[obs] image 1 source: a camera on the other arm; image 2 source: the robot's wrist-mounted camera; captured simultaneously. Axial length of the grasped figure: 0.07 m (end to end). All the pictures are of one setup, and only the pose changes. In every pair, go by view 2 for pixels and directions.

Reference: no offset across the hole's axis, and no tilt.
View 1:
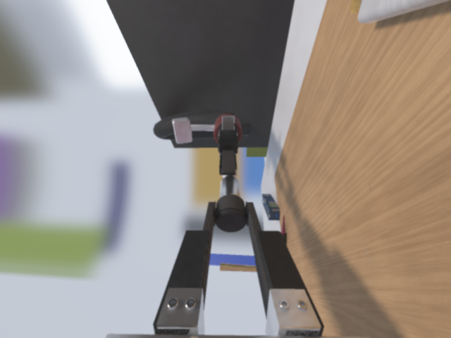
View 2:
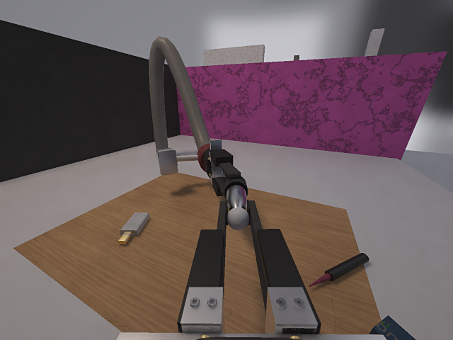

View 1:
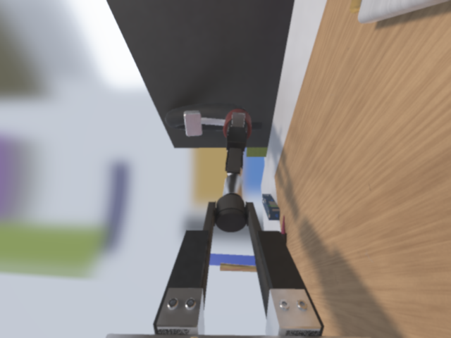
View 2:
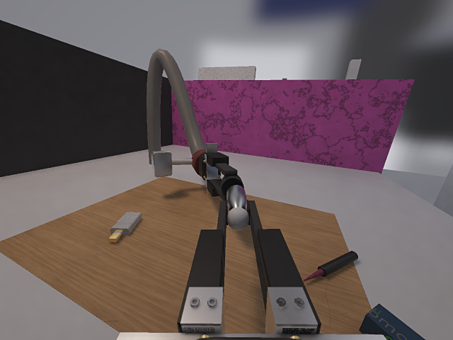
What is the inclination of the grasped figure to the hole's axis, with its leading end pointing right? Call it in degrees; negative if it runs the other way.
4
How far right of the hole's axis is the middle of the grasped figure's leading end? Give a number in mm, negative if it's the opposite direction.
3
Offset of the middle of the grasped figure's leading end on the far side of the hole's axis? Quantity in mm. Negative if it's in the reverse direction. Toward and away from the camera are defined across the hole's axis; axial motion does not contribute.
3
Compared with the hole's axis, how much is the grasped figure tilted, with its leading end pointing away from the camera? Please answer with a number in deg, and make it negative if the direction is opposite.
-4
